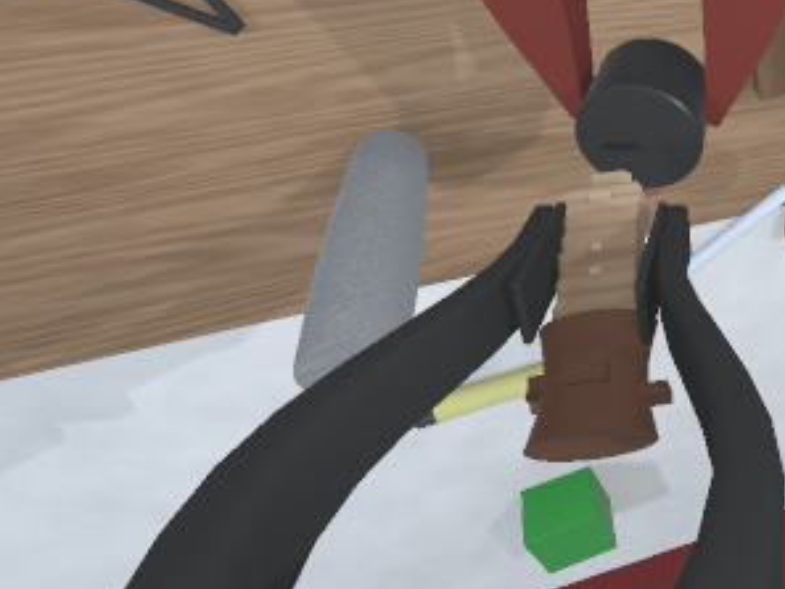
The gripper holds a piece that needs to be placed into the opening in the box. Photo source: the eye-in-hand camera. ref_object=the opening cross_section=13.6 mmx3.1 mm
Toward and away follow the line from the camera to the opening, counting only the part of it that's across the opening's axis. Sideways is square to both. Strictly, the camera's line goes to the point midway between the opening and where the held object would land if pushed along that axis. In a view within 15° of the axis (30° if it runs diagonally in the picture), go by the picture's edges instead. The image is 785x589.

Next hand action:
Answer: Swing the piece's rear end 11° left and 5° toward the camera, pivoting on its tip. Move the piece 7.2 mm away from the camera. Then slide it straight in.

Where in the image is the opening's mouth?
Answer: [619, 146]

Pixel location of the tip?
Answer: [609, 174]

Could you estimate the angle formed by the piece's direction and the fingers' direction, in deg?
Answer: 21

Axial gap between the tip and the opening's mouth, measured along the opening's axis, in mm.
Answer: 22.4 mm

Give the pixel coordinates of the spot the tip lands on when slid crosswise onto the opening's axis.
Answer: [603, 192]
